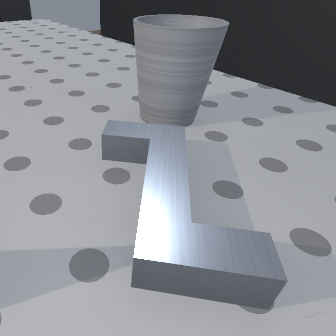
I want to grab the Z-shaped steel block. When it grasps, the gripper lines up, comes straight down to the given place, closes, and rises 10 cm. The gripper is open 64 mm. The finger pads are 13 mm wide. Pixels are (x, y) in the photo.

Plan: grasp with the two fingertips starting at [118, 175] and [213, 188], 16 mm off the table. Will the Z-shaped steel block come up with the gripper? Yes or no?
Yes
